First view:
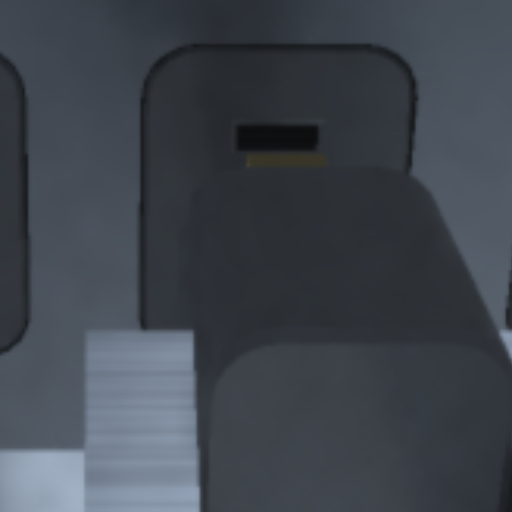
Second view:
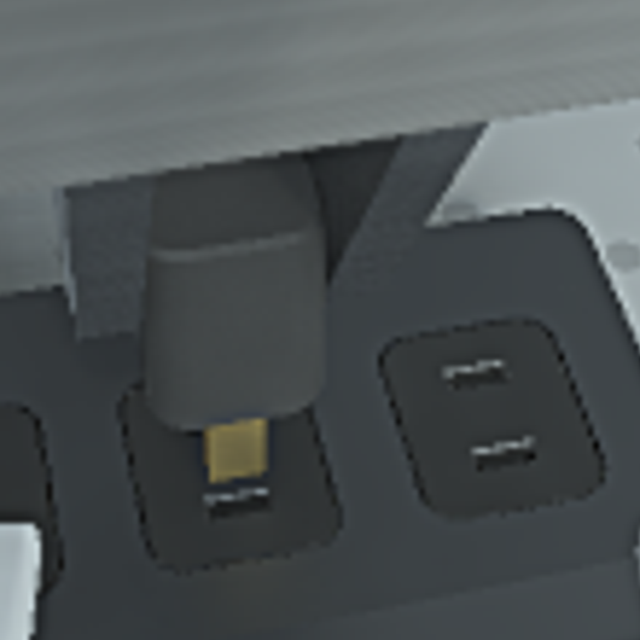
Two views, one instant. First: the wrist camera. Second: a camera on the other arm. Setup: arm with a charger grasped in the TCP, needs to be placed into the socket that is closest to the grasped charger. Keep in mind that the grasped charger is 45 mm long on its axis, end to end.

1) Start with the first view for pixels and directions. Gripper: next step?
It's lined up and straight, so slide it straight in.
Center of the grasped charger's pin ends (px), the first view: (280, 233)
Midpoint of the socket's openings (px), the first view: (273, 208)
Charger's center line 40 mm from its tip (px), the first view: (341, 473)
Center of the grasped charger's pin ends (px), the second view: (225, 430)
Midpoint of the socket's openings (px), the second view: (227, 461)
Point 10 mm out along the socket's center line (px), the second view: (225, 411)
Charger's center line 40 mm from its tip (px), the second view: (215, 194)
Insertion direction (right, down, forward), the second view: [0.01, 0.68, 0.73]
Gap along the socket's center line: 6.0 mm
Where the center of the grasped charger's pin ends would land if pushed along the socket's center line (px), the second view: (227, 460)
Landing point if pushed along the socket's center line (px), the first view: (273, 206)
